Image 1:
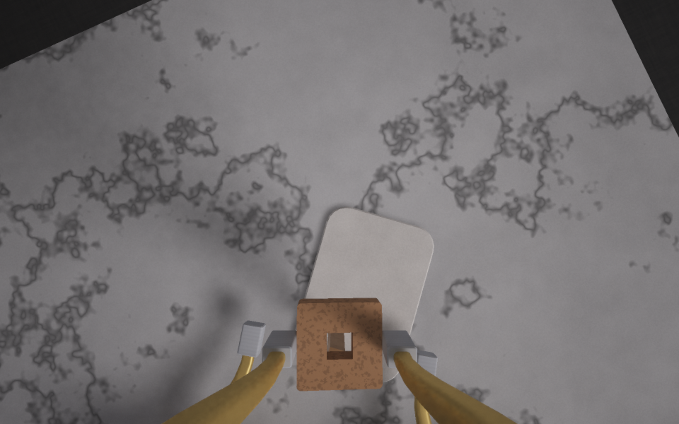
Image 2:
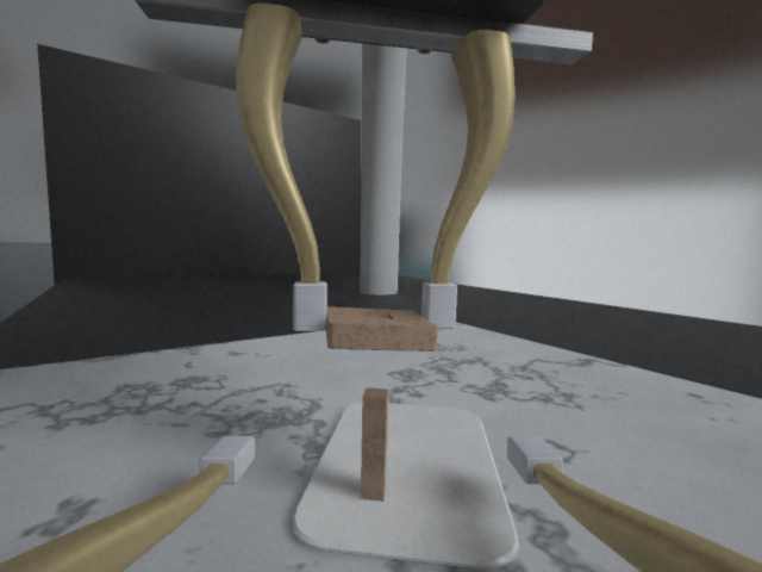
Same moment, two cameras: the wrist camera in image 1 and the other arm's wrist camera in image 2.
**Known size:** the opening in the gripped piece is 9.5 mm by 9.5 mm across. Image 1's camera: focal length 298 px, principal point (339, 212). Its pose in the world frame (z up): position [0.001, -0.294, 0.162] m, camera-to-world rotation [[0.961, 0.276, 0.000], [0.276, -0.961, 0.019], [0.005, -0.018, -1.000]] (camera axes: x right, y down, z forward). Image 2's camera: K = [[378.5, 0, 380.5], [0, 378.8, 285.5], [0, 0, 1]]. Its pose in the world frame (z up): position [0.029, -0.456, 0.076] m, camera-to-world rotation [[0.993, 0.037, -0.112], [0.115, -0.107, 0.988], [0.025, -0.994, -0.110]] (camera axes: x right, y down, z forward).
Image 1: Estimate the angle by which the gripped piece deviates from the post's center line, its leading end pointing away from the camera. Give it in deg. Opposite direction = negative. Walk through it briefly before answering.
If it were straight, the gripped piece would be seen about 22° from end-on
It's seen about 21° from end-on
Its rear end leans 22 - 21 = 1° nearer to the camera, so its leading end points further from the camera
Final answer: 1
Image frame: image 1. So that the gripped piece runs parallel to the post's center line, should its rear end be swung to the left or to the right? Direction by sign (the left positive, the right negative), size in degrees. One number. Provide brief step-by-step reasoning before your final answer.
Leading end at (338, 338)
10 mm back along its center line: (340, 349)
If it were straight, that would be at (338, 350)
The difference has a component of 1.4 px to the right
At about 2.83 px/mm, that's 1.4 / 2.83 = 0.5 mm
Its rear end leans asin(0.5 / 10) = 3° that way, so its leading end points to the left
Final answer: 3
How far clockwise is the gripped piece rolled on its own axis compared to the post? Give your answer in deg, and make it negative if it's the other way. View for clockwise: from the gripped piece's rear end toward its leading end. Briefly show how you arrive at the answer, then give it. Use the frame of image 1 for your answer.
Across its leading end, its midline runs from (298, 339) to (378, 337)
Matched to the post, that would run from (300, 328) to (377, 349)
So it's rolled about 16° anticlockwise
Final answer: -16
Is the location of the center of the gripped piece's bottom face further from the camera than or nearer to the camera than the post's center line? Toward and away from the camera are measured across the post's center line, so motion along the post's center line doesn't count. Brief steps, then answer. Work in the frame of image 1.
Image 1: leading end at (338, 338), post at (335, 356)
Image 2: leading end at (375, 338), post at (376, 392)
Let g be the gap along the axis, d the offset away from image 1's camera, and s the offset to the right in image 1
s ≈ 1.4 mm
In image 1 it looks -6.3 mm out along the axis: 0.42 g + 0.91 d - 0.01 s = -6.3
In image 2 it looks 16.7 mm out along the axis: 0.93 g - 0.37 d + 0.06 s = 16.7
Solving: g = 12.8 mm, d = -12.8 mm
Final answer: nearer
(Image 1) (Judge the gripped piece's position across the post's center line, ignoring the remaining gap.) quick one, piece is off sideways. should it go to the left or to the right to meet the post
to the left
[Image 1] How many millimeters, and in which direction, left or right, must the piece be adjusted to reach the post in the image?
1.4 mm, left
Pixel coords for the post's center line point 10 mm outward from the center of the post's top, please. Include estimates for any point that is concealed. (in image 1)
(335, 368)
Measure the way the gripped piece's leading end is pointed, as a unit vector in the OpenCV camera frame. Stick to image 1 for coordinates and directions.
[-0.05, 0.04, 1.00]
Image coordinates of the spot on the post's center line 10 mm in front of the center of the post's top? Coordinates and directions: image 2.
(376, 358)
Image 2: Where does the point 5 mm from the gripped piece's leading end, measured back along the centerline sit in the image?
(376, 322)
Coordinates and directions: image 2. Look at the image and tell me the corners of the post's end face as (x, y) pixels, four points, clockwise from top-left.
(366, 387), (388, 389), (386, 398), (362, 396)
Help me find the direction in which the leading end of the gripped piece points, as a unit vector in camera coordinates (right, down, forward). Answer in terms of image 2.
[-0.07, 0.99, 0.08]
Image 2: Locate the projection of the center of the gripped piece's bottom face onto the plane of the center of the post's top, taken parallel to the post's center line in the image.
(374, 376)
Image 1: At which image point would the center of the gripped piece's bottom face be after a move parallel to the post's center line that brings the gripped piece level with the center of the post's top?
(338, 326)
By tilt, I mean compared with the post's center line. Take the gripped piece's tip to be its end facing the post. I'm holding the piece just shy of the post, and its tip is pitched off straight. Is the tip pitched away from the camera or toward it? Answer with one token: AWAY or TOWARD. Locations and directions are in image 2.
TOWARD
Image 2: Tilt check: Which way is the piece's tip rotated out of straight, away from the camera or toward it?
The tip is rotated 2° toward the camera.
